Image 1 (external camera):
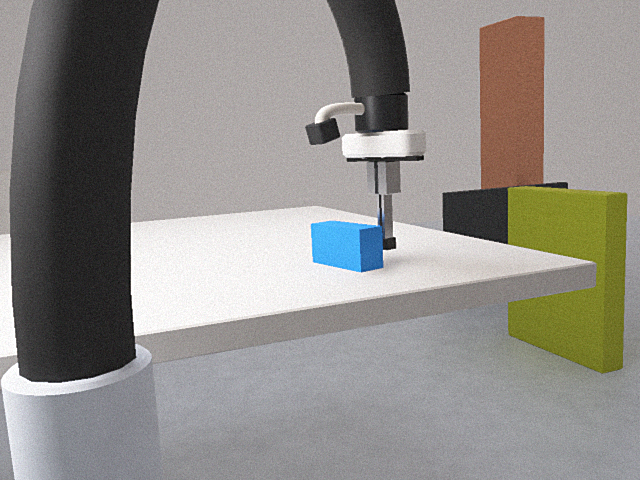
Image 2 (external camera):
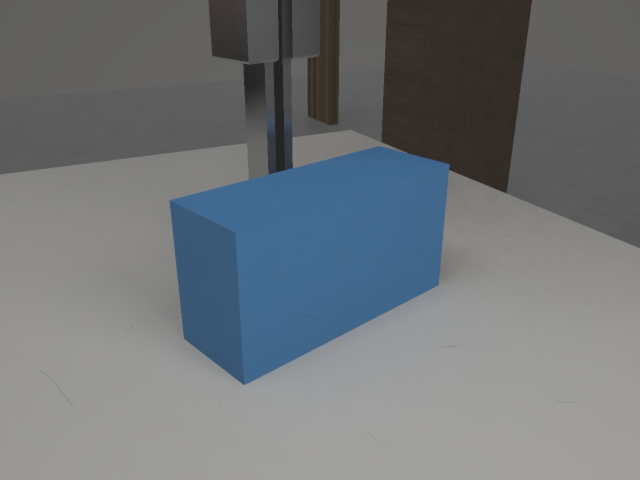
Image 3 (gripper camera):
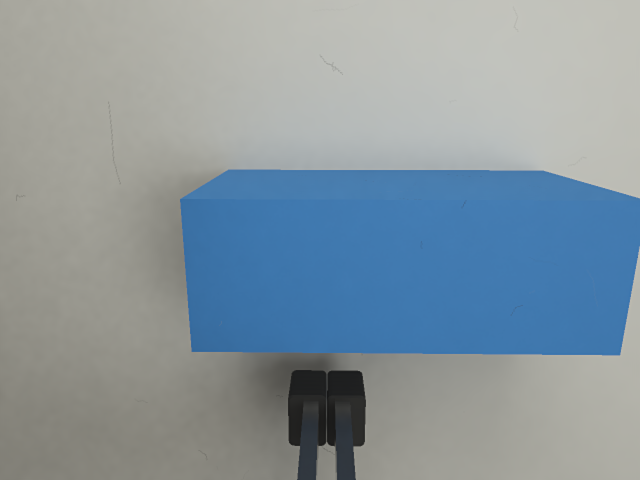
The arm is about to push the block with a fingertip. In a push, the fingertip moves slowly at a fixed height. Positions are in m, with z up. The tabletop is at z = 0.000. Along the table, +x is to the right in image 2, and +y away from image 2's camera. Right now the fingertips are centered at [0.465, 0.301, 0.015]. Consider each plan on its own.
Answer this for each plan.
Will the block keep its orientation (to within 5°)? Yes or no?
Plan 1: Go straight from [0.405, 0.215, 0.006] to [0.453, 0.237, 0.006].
Yes
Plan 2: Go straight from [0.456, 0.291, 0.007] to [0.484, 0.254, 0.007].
Yes
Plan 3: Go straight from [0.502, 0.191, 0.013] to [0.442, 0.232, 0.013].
No
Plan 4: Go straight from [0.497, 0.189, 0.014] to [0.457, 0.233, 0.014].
No
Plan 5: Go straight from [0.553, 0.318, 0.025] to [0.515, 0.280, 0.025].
Yes
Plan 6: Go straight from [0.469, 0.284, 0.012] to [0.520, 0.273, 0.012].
No
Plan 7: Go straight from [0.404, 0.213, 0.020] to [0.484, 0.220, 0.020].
No
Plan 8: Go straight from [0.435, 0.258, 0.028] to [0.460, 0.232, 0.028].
No
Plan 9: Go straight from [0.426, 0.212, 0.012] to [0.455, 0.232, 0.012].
Yes
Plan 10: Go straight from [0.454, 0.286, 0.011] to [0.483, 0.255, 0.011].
Yes
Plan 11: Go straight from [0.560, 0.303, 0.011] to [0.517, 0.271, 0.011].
Yes
